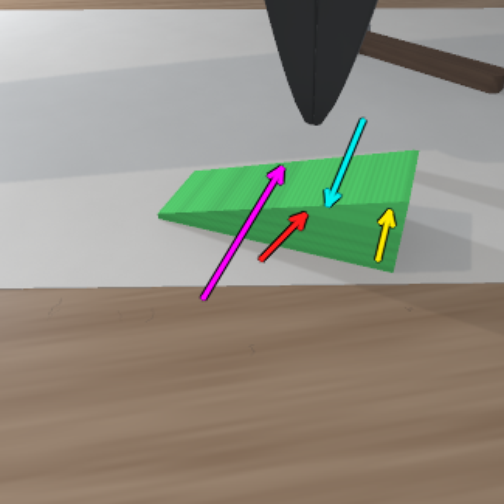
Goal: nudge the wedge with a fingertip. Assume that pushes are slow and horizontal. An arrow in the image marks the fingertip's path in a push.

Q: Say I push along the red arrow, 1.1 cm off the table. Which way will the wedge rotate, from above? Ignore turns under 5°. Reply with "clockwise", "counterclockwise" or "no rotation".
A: no rotation
